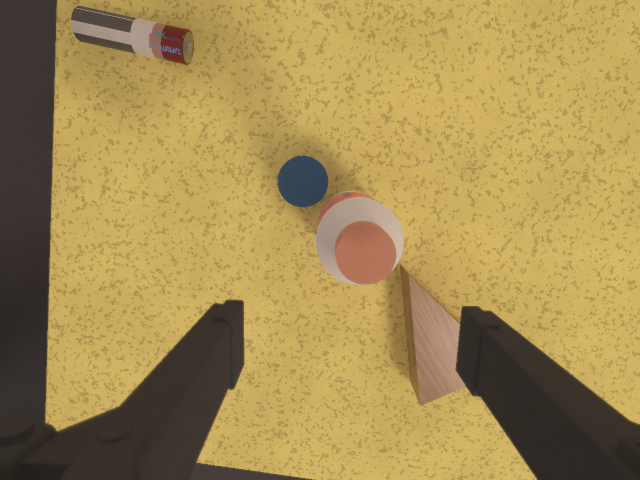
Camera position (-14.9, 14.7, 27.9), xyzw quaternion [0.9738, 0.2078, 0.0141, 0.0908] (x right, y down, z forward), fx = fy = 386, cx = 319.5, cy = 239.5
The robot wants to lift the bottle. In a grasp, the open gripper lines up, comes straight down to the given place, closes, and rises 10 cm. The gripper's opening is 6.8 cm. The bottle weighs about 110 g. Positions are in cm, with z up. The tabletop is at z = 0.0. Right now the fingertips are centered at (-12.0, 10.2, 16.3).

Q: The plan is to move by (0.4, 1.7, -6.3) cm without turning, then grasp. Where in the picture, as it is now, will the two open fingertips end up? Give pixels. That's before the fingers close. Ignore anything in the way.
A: (293, 249) and (437, 252)

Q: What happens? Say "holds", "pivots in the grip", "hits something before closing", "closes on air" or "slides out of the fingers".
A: holds

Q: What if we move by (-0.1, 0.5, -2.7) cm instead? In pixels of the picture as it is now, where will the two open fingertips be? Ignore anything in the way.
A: (260, 291) and (436, 296)

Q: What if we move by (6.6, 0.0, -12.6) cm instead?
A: (377, 291) and (482, 293)

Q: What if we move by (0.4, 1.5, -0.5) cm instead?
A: (275, 290) and (484, 296)

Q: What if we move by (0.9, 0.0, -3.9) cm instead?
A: (282, 302) and (444, 306)

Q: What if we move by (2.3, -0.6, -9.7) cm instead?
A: (312, 286) and (432, 289)

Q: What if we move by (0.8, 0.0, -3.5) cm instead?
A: (279, 304) and (445, 308)

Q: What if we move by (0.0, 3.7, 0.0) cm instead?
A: (289, 229) and (514, 235)
